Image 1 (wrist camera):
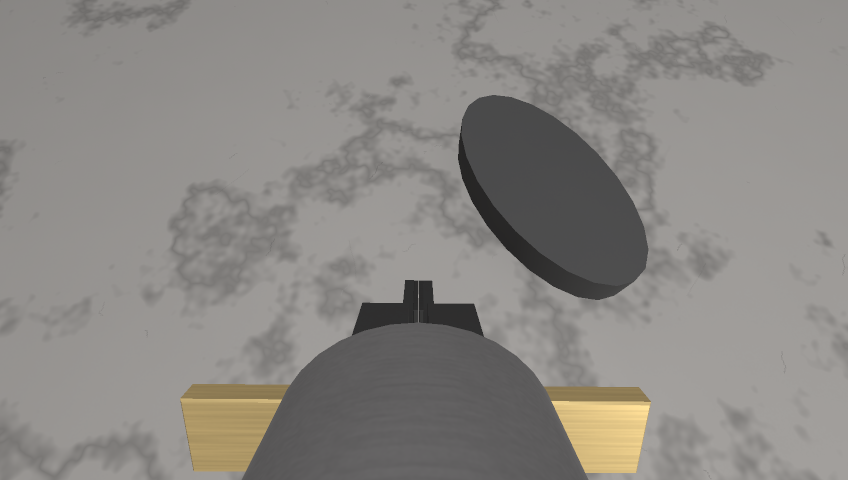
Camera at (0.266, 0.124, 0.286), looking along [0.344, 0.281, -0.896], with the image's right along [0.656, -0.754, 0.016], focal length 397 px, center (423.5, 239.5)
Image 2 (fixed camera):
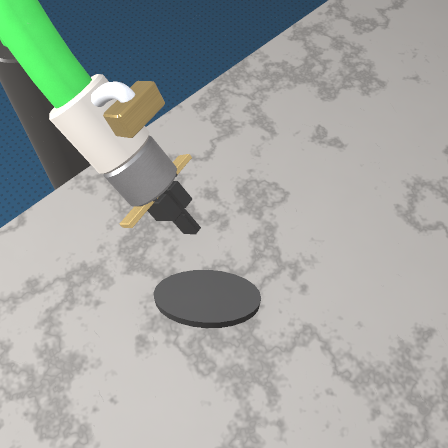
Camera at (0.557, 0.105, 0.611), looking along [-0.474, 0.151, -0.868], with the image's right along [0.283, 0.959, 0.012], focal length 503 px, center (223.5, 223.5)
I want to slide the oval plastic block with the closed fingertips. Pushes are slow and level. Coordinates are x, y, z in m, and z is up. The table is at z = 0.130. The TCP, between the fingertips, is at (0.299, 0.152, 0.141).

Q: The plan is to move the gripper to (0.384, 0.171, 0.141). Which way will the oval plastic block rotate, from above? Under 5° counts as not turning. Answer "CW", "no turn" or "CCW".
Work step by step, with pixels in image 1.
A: The push goes from (418, 308) to (509, 147).
In image 1, it goes mostly up.
The center of mass is at (541, 189).
The push's line passes left of the center of mass.
Pushing up, left of the center of mass, turns it clockwise.
Answer: CW
